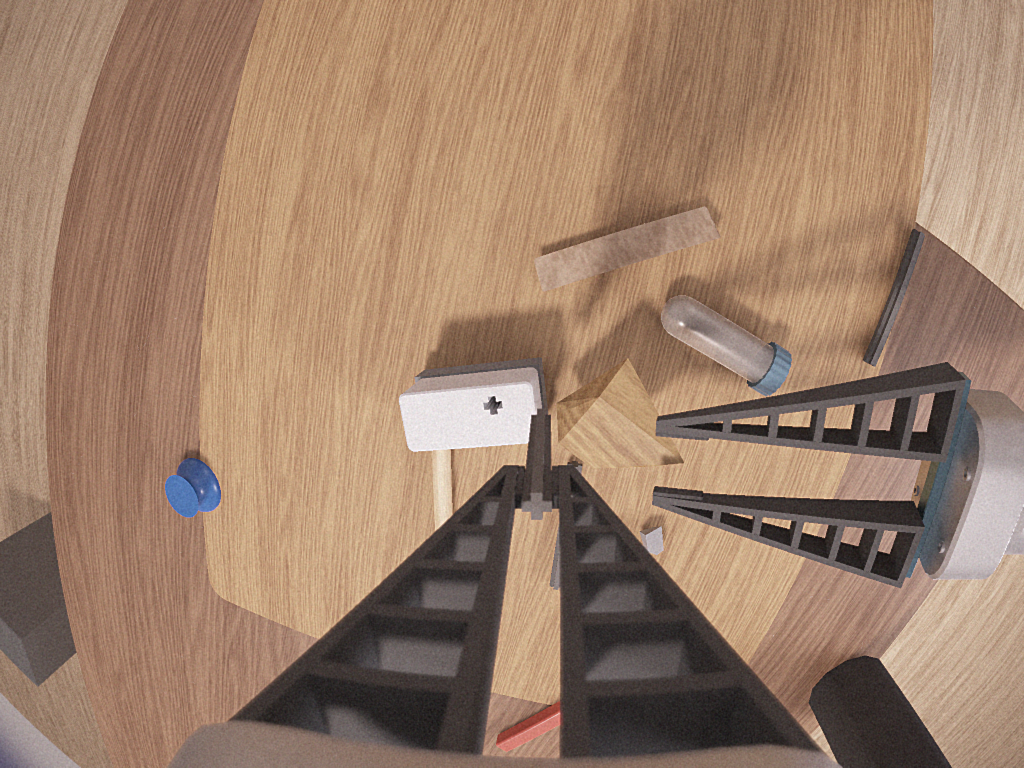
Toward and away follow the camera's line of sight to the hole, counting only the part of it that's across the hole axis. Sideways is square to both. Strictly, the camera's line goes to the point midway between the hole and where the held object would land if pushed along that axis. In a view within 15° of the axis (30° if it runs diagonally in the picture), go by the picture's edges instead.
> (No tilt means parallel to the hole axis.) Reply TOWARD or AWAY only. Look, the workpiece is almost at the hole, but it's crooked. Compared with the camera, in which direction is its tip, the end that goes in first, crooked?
AWAY

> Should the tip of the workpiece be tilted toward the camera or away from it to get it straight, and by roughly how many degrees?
Toward the camera, 2°

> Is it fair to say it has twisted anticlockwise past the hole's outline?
No

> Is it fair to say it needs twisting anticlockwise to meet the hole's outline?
Yes

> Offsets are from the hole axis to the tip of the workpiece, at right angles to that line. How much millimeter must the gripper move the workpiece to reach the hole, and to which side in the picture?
22.5 mm to the left

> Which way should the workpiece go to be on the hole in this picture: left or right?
left

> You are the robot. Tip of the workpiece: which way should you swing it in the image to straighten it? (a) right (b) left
a
